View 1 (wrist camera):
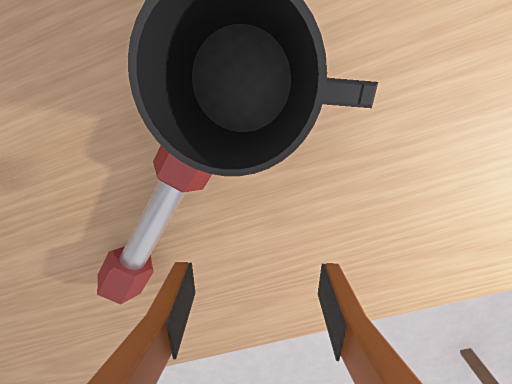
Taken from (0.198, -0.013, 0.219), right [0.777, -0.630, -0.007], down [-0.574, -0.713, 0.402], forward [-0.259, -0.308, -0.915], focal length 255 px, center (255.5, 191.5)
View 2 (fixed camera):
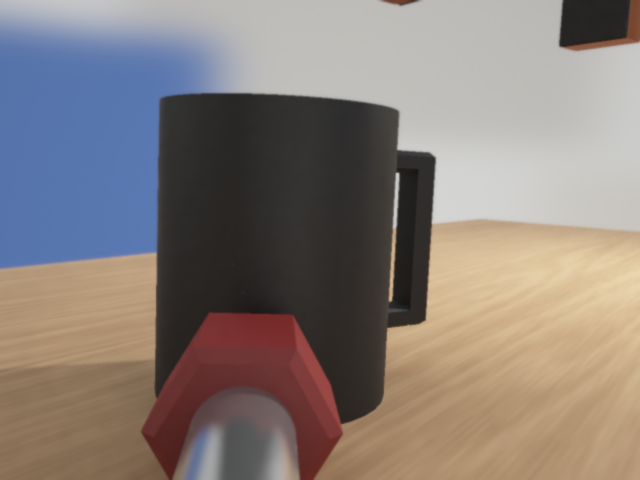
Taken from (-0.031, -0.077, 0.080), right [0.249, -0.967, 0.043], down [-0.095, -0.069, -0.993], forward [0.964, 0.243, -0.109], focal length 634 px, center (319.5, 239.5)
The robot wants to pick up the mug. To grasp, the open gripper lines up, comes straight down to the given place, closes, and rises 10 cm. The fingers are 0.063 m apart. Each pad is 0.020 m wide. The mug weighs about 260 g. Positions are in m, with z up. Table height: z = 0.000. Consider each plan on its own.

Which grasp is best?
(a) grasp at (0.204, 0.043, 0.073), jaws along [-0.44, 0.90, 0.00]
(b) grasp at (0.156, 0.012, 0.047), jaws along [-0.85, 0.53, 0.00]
(b)

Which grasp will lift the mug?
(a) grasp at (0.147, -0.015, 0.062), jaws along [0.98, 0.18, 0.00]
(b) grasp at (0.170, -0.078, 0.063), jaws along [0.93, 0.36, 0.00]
(a)

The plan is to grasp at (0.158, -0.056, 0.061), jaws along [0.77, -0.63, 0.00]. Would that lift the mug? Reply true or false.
false

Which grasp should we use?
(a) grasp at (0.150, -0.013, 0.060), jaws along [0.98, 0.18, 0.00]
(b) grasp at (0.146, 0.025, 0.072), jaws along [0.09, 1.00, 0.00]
(a)
